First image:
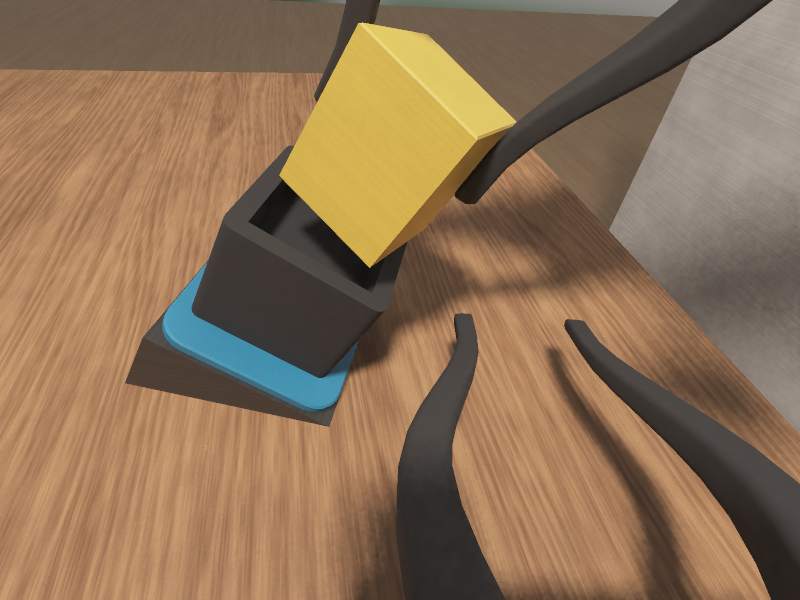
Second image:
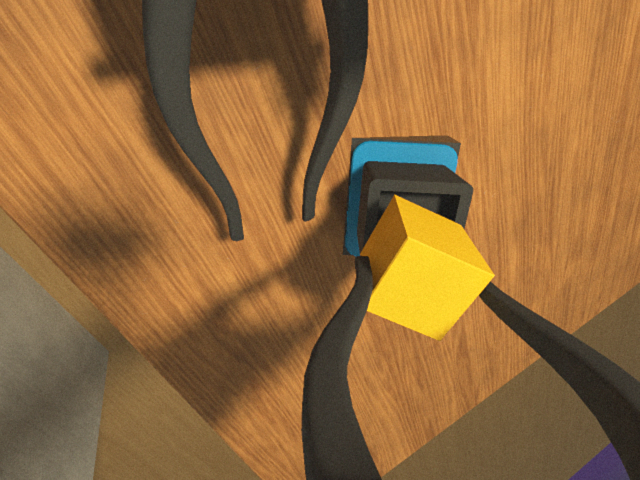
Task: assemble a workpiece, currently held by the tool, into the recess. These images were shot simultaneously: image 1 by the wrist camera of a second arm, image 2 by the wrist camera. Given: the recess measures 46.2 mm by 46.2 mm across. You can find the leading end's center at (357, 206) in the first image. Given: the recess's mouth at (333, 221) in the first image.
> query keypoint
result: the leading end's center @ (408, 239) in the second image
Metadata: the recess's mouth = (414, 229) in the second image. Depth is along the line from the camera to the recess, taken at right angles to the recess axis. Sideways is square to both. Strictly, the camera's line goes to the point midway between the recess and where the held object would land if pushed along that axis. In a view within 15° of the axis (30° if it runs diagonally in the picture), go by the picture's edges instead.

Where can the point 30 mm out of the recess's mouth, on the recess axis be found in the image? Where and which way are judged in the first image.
(371, 158)
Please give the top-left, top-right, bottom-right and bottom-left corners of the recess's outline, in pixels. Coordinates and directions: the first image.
(299, 158), (398, 220), (372, 293), (247, 221)
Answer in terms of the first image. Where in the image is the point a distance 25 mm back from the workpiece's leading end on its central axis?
(395, 153)
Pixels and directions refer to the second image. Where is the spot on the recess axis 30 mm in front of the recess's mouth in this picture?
(426, 251)
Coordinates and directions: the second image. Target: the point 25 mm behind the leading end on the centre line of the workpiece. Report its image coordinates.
(415, 261)
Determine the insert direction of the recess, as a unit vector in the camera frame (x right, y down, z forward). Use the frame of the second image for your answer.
[0.04, -0.42, 0.91]
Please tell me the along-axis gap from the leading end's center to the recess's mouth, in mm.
9
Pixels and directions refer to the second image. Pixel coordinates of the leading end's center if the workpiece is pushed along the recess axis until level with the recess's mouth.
(405, 233)
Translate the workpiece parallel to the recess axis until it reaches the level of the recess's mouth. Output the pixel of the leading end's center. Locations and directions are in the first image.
(347, 223)
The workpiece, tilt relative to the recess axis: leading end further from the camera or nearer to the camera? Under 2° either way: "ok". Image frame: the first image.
Nearer
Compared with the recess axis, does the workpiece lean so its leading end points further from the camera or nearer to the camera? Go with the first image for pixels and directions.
Nearer
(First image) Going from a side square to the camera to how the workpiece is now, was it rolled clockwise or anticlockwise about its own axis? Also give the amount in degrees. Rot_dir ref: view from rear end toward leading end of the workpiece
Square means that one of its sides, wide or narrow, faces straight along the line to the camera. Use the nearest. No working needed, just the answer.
16° clockwise
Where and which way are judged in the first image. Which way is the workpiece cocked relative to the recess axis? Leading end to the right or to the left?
Left
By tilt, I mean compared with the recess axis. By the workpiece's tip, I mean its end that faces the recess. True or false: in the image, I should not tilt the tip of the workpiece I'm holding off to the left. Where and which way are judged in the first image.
True
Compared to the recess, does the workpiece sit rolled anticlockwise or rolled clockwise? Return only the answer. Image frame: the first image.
Clockwise
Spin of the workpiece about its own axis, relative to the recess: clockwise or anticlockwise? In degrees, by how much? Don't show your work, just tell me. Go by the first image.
21° clockwise
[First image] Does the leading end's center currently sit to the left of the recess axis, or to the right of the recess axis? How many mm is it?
5 mm right
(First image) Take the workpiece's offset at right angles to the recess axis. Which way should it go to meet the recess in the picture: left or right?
Left
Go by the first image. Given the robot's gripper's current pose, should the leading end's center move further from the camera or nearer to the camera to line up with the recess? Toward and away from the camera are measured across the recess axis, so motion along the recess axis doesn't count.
Nearer
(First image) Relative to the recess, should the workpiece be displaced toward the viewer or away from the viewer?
Toward the viewer
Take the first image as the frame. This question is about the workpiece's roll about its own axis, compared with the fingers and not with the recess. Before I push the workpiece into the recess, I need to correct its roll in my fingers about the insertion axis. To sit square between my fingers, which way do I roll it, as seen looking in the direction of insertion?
Counterclockwise
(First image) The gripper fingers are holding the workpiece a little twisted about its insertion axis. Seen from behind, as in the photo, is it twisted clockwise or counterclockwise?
Clockwise
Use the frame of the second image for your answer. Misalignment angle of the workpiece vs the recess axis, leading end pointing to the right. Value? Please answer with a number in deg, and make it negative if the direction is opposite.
+3
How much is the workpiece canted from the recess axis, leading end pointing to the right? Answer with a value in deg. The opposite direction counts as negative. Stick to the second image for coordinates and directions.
+3
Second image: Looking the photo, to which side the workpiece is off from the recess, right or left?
Left
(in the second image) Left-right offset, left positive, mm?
6 mm
